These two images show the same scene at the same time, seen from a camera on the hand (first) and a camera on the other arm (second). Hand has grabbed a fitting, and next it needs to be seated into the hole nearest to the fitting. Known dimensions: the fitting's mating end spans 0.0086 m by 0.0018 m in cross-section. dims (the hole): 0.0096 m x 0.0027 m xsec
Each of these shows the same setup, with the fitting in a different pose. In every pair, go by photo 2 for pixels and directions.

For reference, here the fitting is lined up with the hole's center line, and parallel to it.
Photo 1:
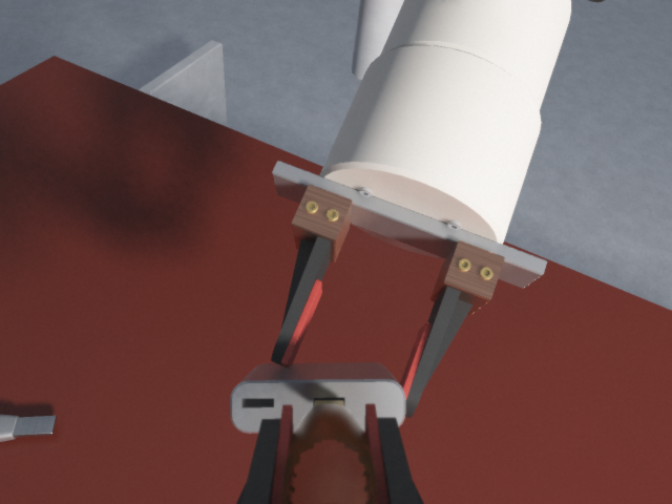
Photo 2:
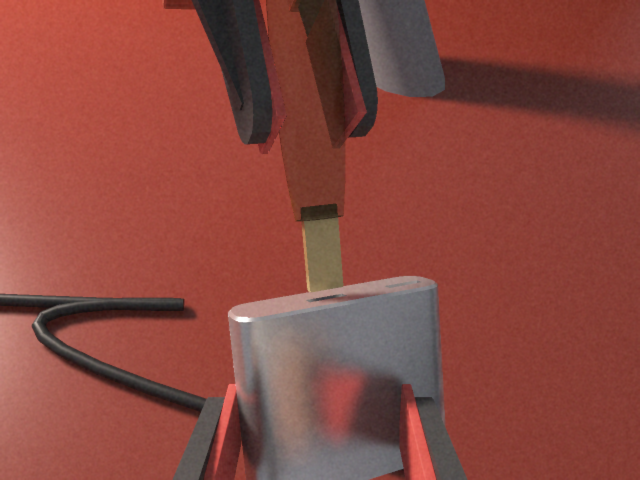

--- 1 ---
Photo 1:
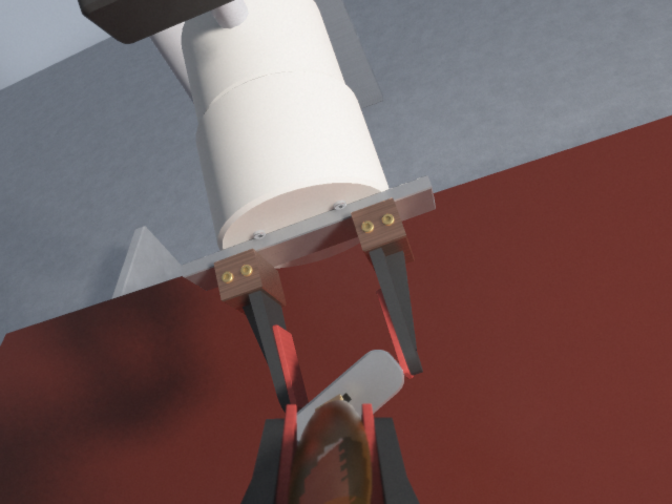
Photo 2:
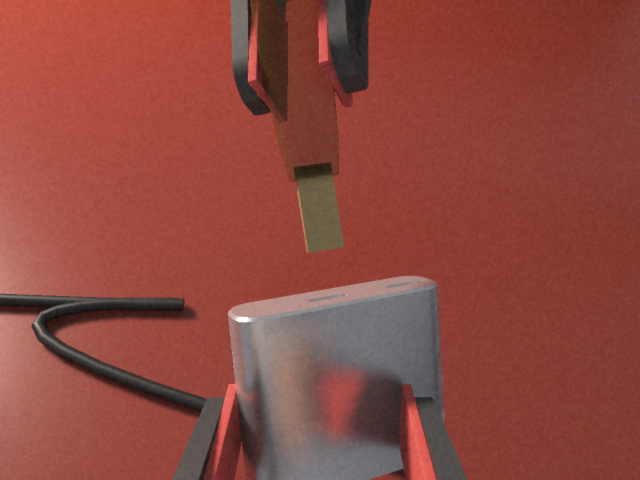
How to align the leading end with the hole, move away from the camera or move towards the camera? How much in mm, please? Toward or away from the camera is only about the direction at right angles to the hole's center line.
away, 2 mm

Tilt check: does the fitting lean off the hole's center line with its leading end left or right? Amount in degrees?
right, 4 degrees

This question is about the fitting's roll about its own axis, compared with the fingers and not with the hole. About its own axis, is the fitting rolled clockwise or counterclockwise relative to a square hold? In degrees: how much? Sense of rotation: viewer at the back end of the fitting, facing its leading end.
counterclockwise, 30 degrees

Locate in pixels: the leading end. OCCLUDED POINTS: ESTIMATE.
(325, 250)

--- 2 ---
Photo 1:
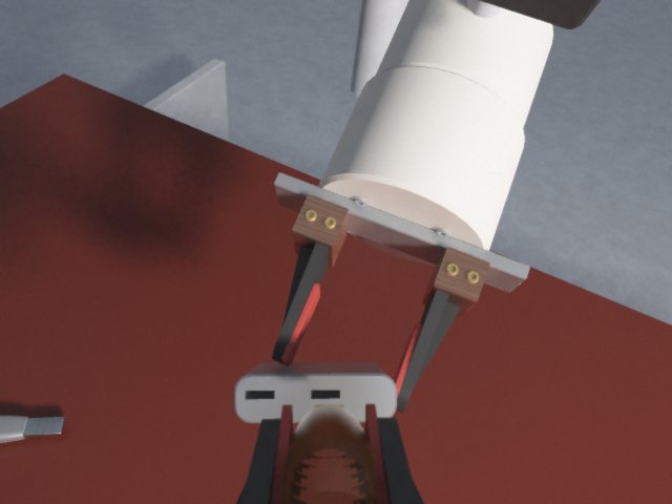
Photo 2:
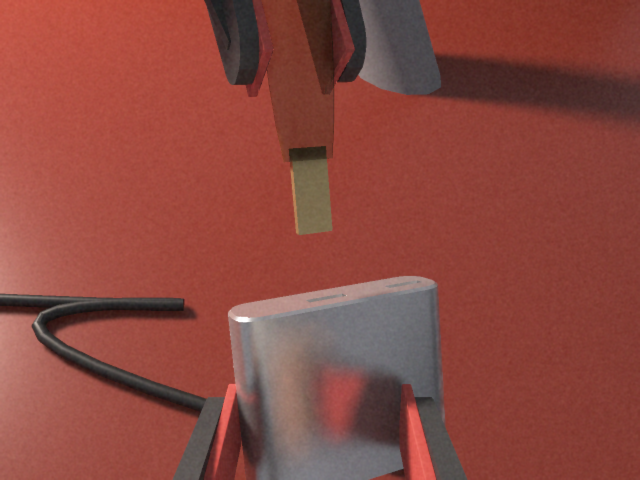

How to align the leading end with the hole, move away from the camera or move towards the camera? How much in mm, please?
towards, 1 mm

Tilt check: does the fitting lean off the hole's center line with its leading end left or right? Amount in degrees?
0 degrees

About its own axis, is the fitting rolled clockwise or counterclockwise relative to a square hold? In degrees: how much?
0 degrees

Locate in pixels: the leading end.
(314, 232)

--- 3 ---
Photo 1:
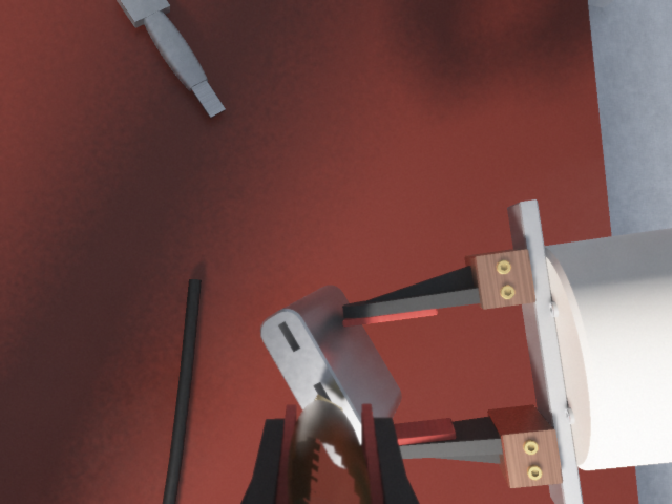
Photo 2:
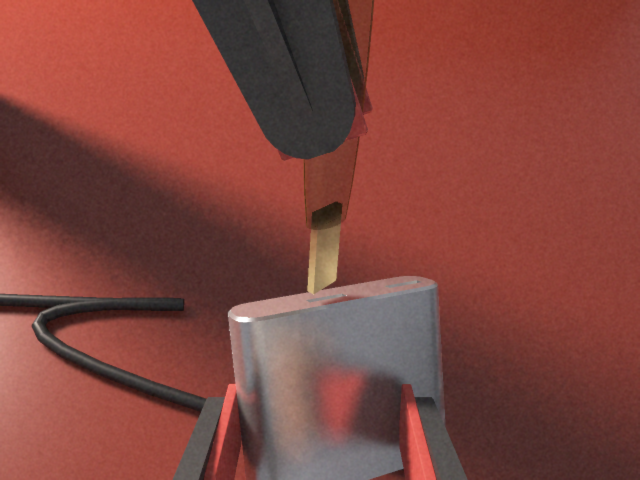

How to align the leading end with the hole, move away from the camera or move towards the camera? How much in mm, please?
away, 2 mm

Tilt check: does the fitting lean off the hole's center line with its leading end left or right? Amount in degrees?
left, 8 degrees

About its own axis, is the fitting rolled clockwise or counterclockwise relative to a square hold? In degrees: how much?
clockwise, 30 degrees

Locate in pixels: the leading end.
(322, 286)

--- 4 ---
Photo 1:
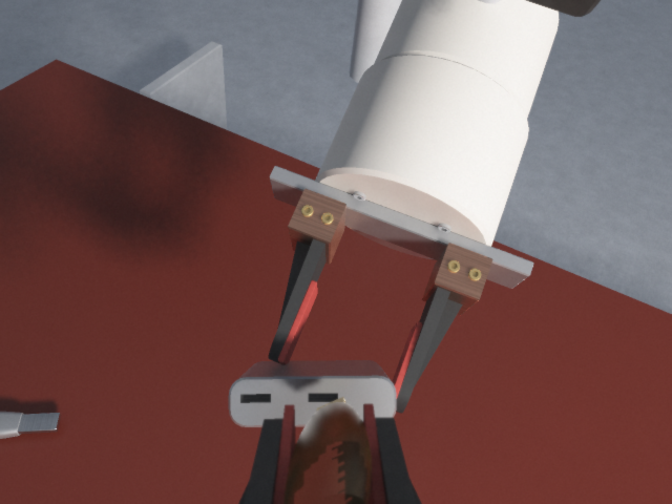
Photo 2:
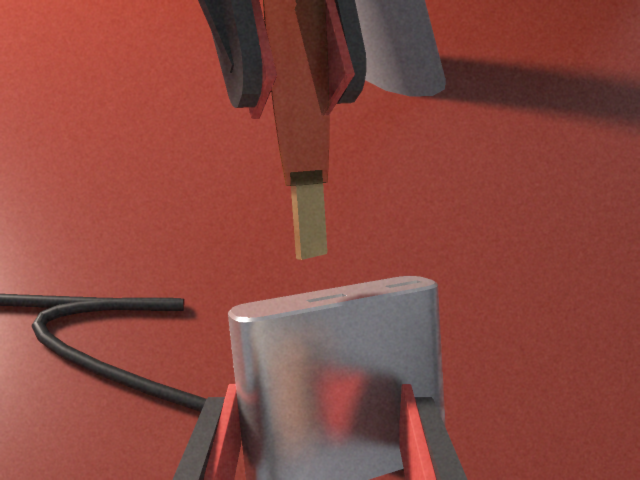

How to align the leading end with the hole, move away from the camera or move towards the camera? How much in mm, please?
away, 1 mm

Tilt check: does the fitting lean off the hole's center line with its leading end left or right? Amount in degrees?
left, 1 degree

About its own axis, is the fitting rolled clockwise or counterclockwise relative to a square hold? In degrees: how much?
counterclockwise, 23 degrees

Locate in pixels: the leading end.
(312, 256)
